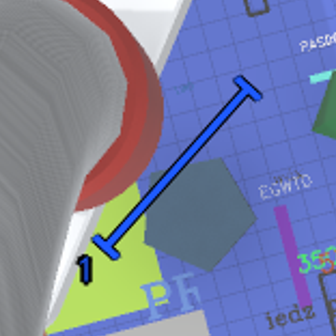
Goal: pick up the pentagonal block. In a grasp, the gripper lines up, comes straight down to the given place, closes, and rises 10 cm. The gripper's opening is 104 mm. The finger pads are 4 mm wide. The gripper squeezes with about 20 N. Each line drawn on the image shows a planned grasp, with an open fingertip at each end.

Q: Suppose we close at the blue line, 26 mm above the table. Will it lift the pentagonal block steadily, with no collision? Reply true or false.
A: false
